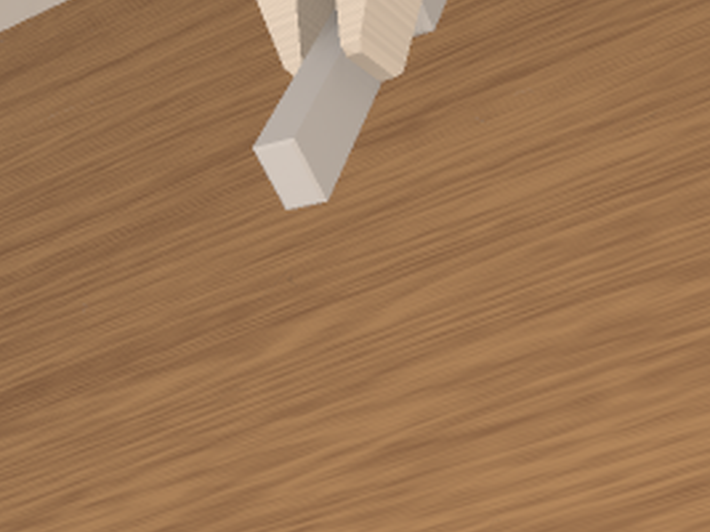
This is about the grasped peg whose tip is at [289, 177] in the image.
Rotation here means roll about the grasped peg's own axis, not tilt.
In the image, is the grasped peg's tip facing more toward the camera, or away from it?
Toward
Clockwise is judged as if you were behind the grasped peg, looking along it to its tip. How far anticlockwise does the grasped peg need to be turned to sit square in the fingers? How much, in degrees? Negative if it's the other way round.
-4
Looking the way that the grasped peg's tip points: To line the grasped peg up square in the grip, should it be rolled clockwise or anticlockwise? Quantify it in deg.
Clockwise, 4°
